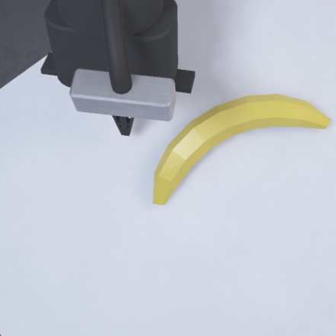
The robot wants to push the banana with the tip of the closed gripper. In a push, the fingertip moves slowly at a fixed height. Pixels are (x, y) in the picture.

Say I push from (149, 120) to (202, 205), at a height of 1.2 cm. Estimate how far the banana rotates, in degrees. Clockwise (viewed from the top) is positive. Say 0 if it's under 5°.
-34
